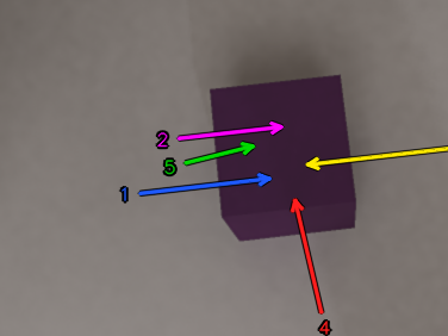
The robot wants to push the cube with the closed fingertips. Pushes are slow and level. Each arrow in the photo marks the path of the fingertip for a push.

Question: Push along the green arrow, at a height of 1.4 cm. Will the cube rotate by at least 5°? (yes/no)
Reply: yes
